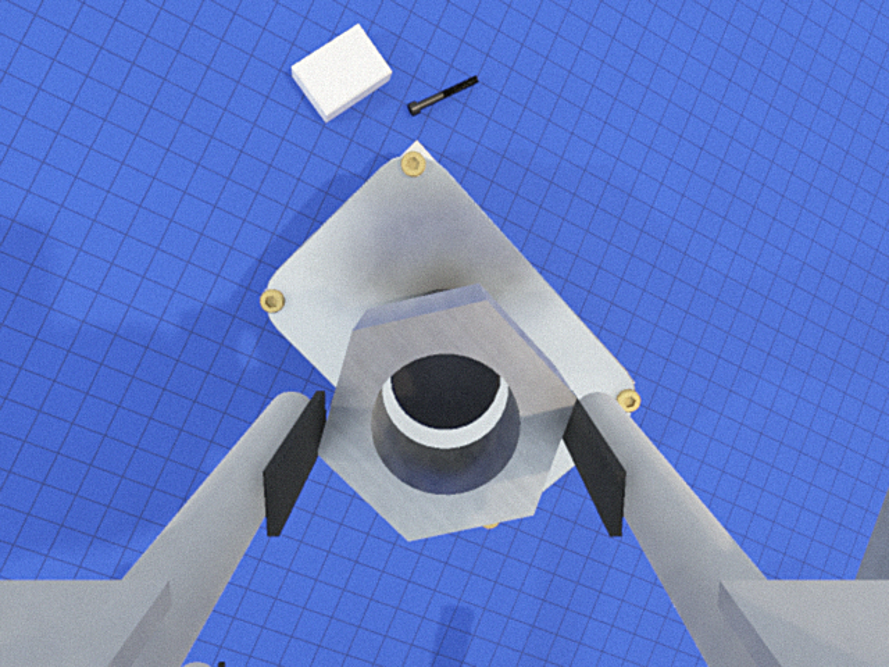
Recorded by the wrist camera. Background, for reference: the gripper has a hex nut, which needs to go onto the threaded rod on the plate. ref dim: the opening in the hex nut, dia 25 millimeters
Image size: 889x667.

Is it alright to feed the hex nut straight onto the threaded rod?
Yes. It's lined up and straight, so push it straight on.
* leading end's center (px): [445, 389]
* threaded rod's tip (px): [445, 379]
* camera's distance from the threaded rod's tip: 13.0 cm
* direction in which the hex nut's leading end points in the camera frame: [0.00, -0.21, 0.98]
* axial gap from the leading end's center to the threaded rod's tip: 6 mm
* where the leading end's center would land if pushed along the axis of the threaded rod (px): [445, 379]
